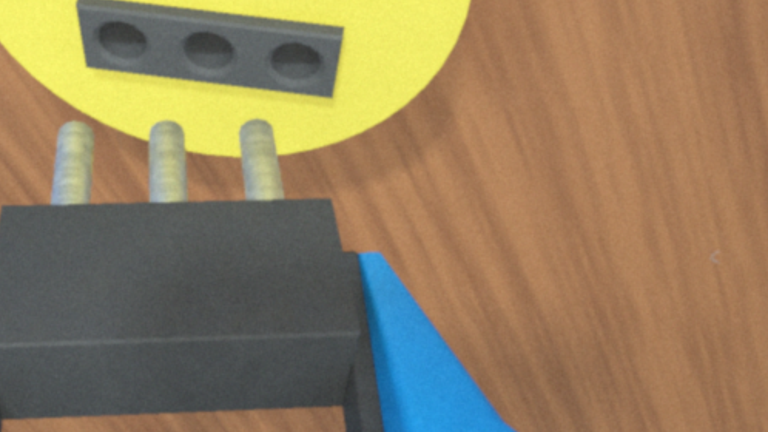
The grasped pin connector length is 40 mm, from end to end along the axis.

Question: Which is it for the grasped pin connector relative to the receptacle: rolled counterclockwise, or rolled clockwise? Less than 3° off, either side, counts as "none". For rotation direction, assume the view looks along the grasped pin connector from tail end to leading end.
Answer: none
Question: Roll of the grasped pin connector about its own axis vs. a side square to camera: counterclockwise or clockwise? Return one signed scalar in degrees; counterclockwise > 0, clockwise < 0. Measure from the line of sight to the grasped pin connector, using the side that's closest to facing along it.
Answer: 0.0
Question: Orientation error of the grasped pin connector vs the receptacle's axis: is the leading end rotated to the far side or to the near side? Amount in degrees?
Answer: 13.1° to the far side
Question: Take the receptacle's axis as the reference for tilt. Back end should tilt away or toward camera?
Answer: away
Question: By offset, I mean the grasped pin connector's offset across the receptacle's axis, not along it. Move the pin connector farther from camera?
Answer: No
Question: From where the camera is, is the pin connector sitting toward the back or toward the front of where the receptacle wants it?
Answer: back
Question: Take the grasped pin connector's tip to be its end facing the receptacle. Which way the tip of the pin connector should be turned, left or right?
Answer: It should be turned to the right.
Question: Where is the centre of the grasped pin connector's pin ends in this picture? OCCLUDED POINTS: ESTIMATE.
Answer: (166, 134)
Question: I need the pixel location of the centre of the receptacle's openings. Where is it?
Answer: (207, 54)
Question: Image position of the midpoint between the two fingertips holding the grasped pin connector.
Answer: (170, 272)
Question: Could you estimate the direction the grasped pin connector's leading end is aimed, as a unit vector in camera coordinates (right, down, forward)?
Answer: [-0.07, -0.73, 0.68]
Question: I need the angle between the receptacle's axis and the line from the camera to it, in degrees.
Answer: 44.8
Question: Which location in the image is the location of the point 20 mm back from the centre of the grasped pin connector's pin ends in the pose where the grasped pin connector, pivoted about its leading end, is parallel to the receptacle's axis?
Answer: (136, 258)
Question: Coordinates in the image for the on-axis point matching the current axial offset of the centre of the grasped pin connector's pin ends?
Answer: (193, 116)
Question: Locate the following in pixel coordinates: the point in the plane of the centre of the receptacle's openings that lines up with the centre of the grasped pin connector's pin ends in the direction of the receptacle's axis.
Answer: (181, 72)
